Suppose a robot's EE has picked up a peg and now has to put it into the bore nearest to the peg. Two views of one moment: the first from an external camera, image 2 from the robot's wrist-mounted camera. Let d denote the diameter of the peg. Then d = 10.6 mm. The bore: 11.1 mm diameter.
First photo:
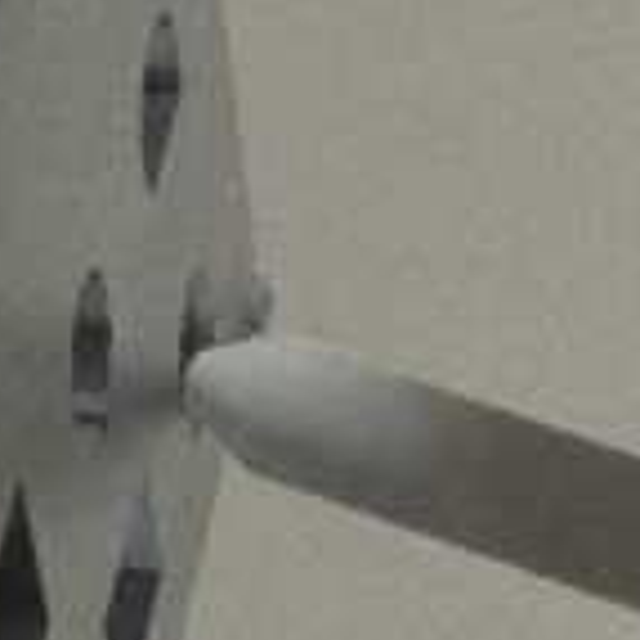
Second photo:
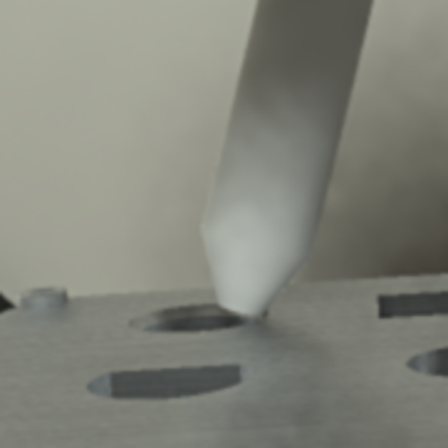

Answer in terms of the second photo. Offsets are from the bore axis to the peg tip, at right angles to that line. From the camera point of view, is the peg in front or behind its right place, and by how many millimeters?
In front, 1.8 mm
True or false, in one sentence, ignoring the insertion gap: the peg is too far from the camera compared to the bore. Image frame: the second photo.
False, it is not too far from the camera.
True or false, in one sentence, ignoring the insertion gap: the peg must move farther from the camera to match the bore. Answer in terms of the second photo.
True, it must move farther from the camera.
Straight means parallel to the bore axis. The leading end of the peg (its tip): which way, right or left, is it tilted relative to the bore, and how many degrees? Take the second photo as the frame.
Left, 17°
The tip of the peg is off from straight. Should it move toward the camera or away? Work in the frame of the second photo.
away
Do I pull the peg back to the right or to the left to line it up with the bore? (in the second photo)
left
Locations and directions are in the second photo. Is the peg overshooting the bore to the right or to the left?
right
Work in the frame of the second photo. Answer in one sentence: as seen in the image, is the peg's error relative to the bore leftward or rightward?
Its error is rightward.
